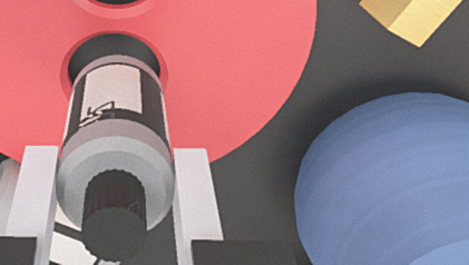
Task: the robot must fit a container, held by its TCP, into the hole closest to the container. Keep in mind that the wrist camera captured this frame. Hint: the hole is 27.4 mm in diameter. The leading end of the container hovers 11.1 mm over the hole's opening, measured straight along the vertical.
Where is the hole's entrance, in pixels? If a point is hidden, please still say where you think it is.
[113, 77]
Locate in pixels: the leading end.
[117, 93]
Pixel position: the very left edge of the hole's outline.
[66, 76]
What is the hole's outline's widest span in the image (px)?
94 px
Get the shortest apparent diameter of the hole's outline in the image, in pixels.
79 px
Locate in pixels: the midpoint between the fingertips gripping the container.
[115, 164]
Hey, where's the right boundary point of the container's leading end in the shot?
[155, 94]
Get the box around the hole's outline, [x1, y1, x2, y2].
[66, 36, 161, 115]
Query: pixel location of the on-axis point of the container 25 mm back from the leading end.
[116, 142]
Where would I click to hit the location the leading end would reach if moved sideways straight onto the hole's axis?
[113, 100]
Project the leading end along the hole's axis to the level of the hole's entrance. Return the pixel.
[118, 71]
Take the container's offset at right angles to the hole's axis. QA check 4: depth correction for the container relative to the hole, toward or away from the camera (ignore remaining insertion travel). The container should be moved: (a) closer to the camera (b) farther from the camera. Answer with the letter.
b
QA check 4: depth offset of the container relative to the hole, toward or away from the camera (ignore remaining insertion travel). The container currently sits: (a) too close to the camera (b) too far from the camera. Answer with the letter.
a
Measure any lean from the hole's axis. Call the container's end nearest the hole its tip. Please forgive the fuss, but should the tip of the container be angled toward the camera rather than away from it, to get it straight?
Yes
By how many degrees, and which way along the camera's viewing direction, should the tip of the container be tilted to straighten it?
8° toward the camera
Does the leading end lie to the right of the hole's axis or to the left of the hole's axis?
right
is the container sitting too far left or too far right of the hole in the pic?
too far right
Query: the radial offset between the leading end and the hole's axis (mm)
2.5 mm
